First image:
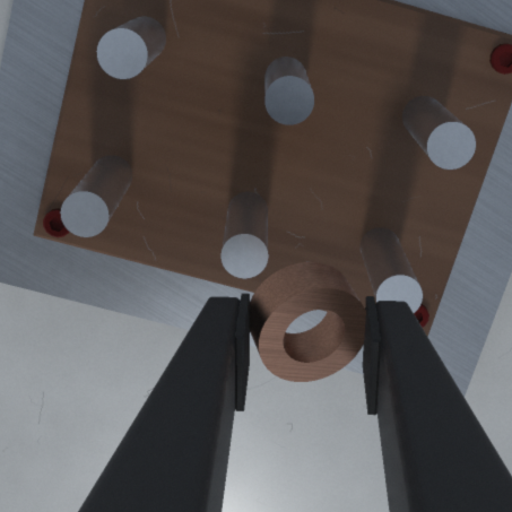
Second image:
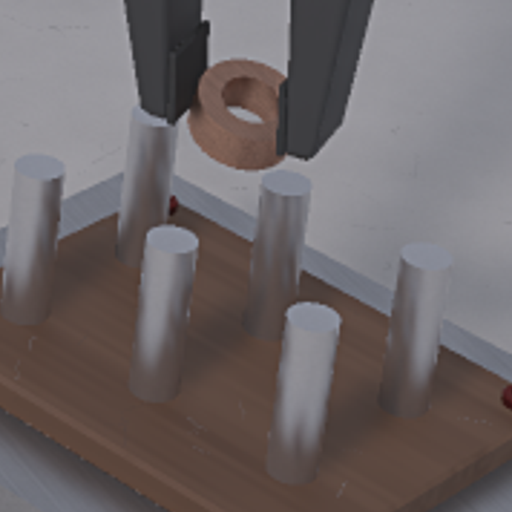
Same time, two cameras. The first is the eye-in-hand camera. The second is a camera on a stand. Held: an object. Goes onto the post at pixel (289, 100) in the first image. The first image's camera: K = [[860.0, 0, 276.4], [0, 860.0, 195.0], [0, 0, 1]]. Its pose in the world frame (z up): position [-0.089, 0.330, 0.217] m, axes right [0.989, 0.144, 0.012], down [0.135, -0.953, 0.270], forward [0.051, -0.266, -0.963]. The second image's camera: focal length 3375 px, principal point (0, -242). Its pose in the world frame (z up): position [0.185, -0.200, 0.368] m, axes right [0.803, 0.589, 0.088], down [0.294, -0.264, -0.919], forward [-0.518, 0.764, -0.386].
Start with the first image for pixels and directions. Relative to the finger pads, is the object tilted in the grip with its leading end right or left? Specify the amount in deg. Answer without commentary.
17.7° left

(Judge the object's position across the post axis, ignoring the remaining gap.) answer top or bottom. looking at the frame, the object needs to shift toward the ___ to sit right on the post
top

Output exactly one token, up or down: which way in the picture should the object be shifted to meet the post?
up

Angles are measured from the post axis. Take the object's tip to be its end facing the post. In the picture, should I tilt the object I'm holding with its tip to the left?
No

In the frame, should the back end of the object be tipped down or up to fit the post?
up

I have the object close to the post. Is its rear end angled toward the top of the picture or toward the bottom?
Bottom
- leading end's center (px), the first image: (299, 307)
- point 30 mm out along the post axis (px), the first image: (294, 131)
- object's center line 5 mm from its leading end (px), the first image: (308, 324)
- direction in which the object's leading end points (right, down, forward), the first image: [-0.27, -0.46, 0.84]
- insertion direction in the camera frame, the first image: [-0.01, -0.27, 0.96]
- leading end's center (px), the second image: (239, 130)
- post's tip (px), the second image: (287, 183)
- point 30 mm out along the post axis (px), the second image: (306, 43)
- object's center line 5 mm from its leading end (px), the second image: (246, 112)
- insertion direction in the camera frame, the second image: [-0.09, 0.92, 0.39]
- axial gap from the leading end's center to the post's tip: 26.5 mm
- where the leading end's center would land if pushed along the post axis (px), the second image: (222, 257)
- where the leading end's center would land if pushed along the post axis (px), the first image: (294, 256)
